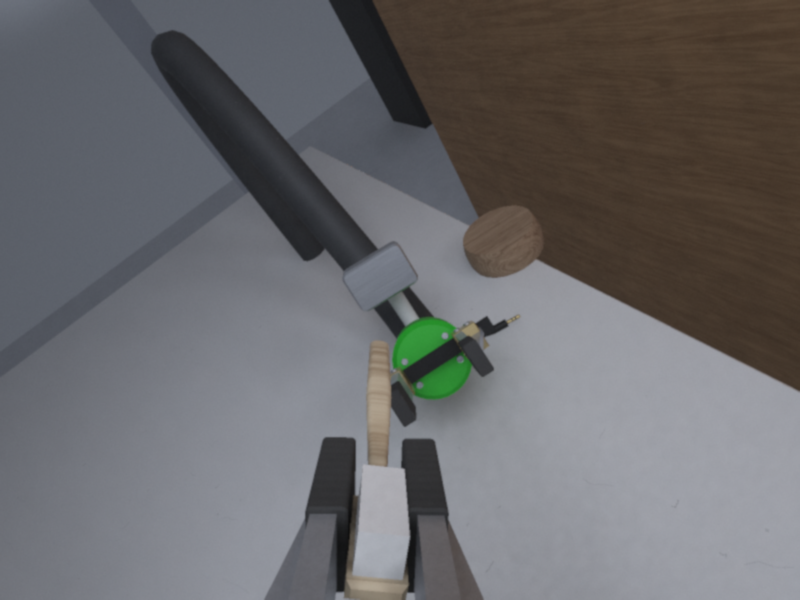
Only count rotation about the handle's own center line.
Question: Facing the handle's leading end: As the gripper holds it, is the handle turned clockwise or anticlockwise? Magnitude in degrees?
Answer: 6 deg anticlockwise
